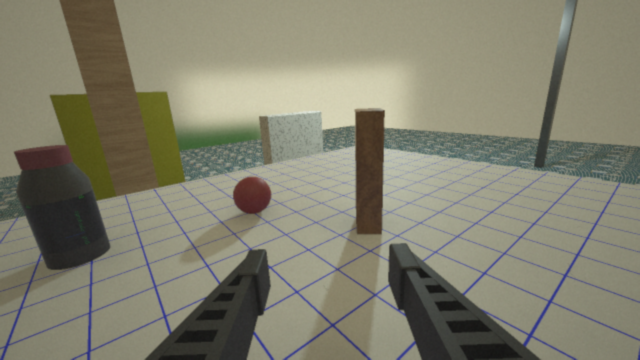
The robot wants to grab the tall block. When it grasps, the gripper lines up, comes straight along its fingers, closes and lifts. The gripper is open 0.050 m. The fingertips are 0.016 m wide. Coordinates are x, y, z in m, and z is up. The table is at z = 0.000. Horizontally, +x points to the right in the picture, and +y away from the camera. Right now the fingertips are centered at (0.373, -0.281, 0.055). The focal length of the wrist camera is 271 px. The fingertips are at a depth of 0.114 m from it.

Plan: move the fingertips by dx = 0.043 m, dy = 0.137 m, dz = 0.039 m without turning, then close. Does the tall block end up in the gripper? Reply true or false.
true

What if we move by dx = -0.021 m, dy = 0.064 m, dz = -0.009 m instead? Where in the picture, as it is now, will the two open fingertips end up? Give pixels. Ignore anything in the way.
(255, 221) and (331, 217)

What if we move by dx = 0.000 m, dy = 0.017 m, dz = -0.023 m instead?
(279, 285) and (378, 281)

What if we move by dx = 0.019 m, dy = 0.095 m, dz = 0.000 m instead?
(317, 190) and (383, 187)

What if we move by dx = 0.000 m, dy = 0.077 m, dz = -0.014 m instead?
(290, 219) and (361, 216)

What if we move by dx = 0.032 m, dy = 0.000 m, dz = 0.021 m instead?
(343, 219) and (470, 213)

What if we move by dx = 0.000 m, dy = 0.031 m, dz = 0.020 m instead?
(276, 197) and (374, 192)

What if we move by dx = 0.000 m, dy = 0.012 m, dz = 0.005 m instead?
(272, 243) and (382, 238)
